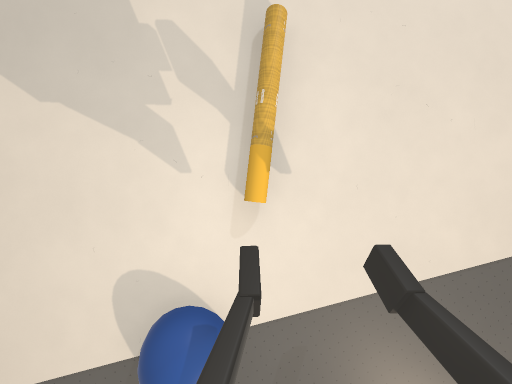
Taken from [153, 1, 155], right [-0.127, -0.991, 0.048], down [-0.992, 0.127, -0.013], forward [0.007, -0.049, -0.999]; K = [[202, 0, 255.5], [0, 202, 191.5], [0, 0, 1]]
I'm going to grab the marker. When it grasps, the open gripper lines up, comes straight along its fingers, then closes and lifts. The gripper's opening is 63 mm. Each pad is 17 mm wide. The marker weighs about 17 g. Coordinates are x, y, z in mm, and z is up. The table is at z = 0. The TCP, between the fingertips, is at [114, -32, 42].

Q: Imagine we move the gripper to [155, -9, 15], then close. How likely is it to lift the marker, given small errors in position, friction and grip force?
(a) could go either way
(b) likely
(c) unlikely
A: a

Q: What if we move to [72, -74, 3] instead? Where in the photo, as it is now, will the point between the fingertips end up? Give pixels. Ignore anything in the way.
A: [356, 287]

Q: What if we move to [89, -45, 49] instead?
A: [346, 301]

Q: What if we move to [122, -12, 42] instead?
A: [276, 246]

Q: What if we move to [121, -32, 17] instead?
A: [299, 234]
